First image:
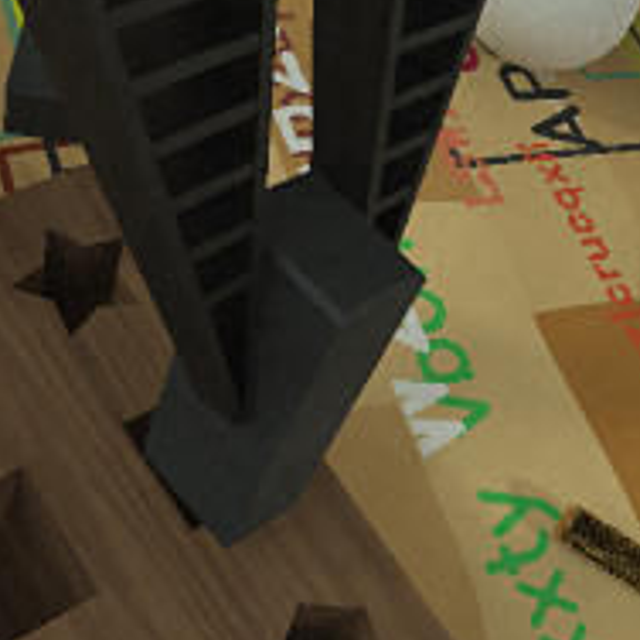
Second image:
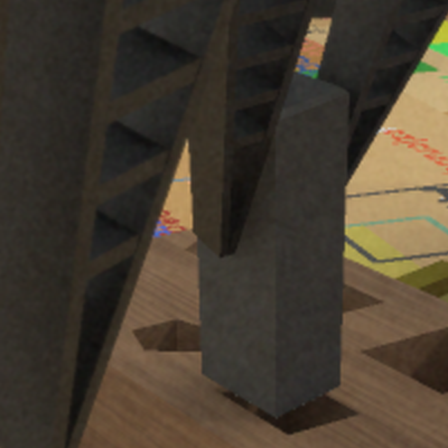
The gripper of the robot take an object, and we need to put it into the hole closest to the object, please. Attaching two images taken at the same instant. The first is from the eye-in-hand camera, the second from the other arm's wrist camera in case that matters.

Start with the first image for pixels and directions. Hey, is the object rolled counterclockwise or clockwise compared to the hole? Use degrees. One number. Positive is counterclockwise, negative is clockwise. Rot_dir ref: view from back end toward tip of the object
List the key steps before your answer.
Across its tip, its midline runs from (182, 438) to (256, 523)
Matched to the hole, that would run from (186, 435) to (252, 526)
So it's rolled about 6° counterclockwise
So: 6

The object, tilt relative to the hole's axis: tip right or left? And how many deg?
0°

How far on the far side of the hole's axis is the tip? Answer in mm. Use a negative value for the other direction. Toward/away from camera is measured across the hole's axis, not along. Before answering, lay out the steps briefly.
The first image: tip at (218, 480), hole at (197, 454)
The second image: tip at (270, 384), hole at (288, 403)
Let g be the gap along the axis, d the offset away from the first image's camera, and s the offset to the right in the first image
s ≈ 4.3 mm
In the first image it looks -2.4 mm out along the axis: 0.44 g + 0.9 d - 0.03 s = -2.4
In the second image it looks 3.1 mm out along the axis: 0.91 g - 0.4 d + 0.11 s = 3.1
Solving: g = 1.5 mm, d = -3.2 mm
So: -3.2

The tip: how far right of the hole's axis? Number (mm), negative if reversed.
4.3

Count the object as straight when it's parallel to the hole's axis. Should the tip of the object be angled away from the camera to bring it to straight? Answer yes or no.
yes

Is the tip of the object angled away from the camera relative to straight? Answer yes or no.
no
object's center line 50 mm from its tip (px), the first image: (325, 243)
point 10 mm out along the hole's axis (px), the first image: (208, 424)
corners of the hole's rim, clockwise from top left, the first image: (121, 424), (202, 382), (273, 484), (191, 531)
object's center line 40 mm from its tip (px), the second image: (269, 156)
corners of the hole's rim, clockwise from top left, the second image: (219, 393), (289, 374), (360, 414), (288, 435)
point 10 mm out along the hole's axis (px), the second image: (292, 347)
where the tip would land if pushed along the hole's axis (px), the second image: (269, 392)
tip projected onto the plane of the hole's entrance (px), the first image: (217, 484)

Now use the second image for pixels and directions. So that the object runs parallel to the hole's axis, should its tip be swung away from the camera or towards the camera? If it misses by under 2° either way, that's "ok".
towards

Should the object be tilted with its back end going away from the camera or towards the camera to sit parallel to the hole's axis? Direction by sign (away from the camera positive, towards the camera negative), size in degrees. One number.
7
